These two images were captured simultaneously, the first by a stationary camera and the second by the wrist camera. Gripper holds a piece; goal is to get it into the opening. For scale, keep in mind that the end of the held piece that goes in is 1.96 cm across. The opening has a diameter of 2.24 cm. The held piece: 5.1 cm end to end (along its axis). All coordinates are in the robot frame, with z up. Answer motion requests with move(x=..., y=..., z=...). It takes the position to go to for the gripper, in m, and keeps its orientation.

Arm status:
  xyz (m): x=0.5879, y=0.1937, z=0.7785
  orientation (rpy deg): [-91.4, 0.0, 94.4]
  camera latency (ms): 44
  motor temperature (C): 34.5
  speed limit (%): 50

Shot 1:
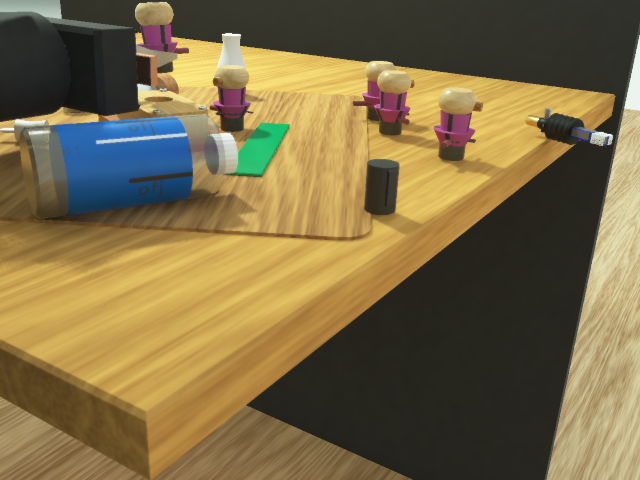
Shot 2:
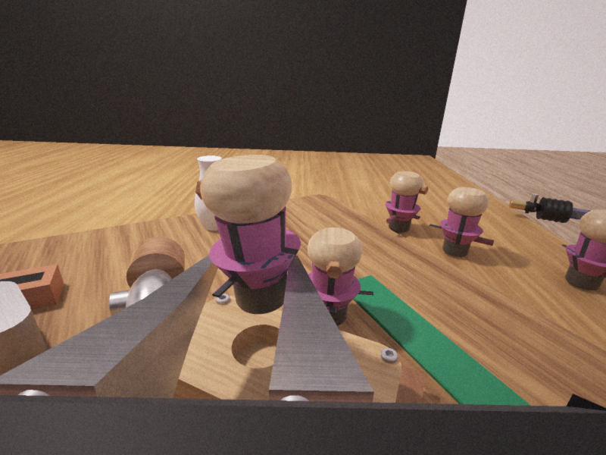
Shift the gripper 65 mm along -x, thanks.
move(x=0.5229, y=0.1937, z=0.7785)
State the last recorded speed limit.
50%
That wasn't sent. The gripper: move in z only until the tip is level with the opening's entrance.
move(x=0.5879, y=0.1937, z=0.7577)
